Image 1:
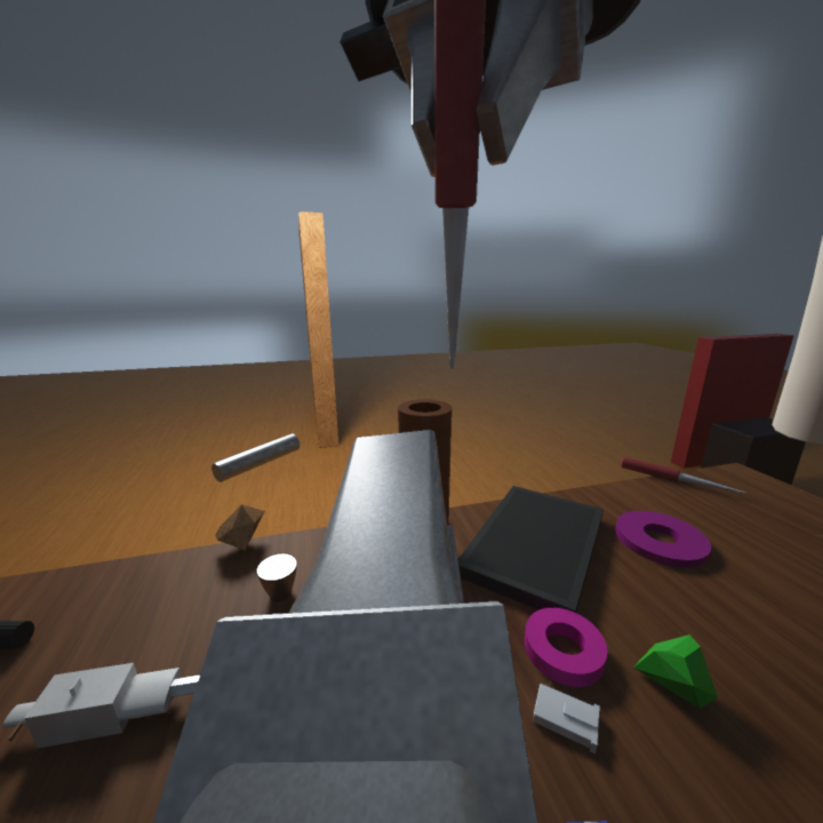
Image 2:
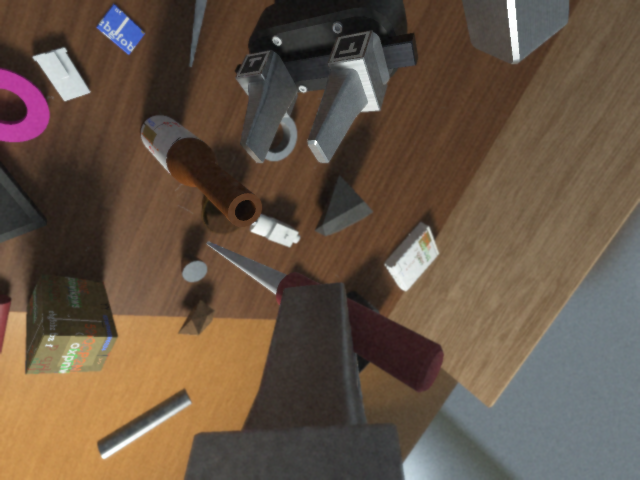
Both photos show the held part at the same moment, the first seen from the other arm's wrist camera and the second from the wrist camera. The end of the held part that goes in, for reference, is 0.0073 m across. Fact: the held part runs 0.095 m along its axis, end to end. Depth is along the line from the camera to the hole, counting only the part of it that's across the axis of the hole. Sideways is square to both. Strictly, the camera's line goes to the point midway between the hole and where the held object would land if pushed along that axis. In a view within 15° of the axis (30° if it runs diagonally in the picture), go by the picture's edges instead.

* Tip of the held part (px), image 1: [452, 367]
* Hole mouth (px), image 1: [424, 407]
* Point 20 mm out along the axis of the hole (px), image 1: [425, 338]
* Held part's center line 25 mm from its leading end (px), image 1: [453, 291]
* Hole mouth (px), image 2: [245, 210]
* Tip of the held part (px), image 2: [208, 243]
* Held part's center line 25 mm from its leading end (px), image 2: [244, 263]
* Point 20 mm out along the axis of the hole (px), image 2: [267, 230]
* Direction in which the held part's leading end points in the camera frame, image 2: [-0.72, -0.28, 0.63]
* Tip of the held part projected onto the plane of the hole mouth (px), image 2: [201, 234]
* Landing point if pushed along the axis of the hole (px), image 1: [451, 390]

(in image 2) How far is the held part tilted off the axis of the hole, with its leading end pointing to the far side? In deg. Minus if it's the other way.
1

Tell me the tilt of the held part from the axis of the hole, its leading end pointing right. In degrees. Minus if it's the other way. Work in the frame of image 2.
-13

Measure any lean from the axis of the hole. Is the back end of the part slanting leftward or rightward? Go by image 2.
It slants rightward.
